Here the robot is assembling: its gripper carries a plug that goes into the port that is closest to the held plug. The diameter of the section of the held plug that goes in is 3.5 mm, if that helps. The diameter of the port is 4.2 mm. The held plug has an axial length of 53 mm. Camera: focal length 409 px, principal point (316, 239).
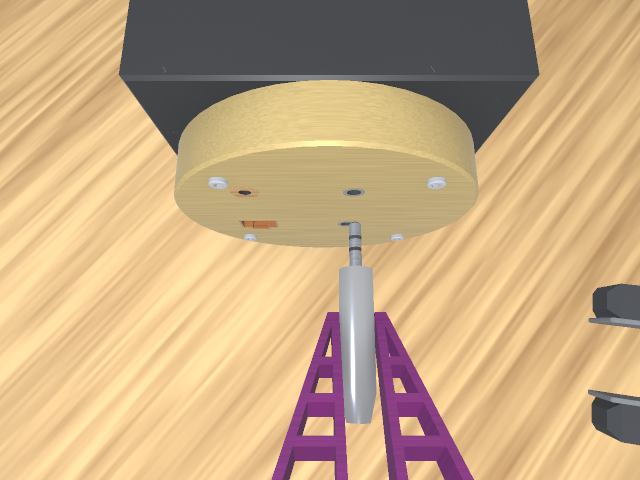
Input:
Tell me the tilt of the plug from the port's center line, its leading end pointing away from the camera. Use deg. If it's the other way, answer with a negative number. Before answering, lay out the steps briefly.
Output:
If it were straight, the plug would be seen about 73° from end-on
It's seen about 68° from end-on
Its rear end leans 73 - 68 = 5° nearer to the camera, so its leading end points further from the camera
So: 5
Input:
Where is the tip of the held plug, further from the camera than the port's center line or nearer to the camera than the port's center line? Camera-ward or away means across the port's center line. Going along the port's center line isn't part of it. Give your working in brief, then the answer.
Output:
Leading end at (354, 223), port at (353, 192)
Gap along the axis ≈ 9.0 mm
Pushed straight in, it lands at (354, 194)
Its miss has a component of 1.6 px further from the camera
Scale that way ≈ 1.25 px/mm
Offset = 1.6 / 1.25 = 1.3 mm
So: Further
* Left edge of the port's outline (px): (346, 192)
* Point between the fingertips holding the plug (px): (356, 317)
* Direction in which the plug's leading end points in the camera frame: [0.02, -0.94, 0.33]
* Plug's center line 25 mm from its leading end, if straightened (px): (357, 310)
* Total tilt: 5°
